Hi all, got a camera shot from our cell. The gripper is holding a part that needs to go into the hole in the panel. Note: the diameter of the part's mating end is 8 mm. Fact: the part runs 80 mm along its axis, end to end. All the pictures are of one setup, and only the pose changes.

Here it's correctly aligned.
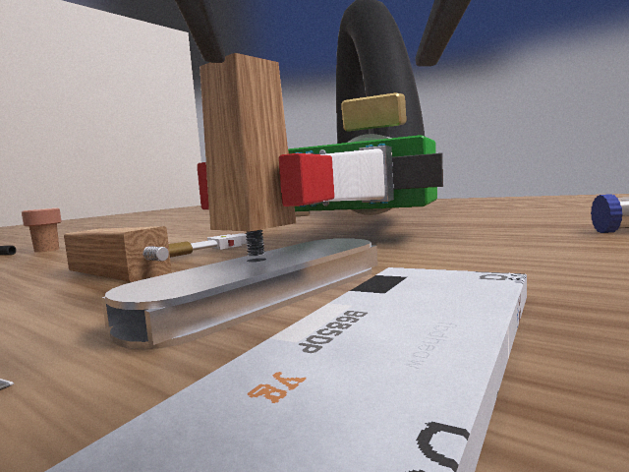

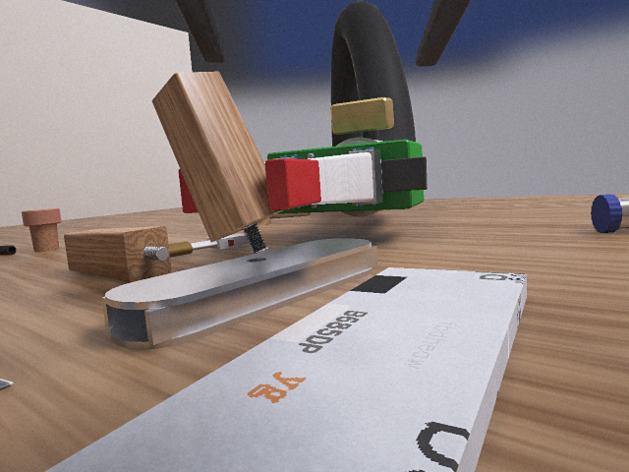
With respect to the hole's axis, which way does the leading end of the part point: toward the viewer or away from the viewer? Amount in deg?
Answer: 9° toward

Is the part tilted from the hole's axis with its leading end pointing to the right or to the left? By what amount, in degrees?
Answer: 19° right

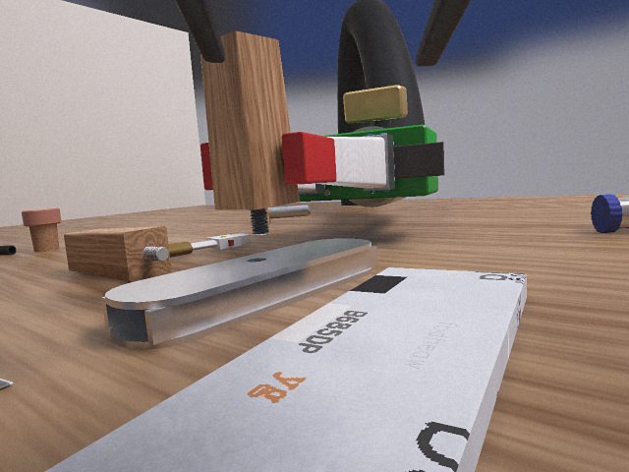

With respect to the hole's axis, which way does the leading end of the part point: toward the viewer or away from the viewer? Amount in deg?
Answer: 2° away

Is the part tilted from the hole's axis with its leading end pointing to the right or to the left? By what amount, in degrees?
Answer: 2° right
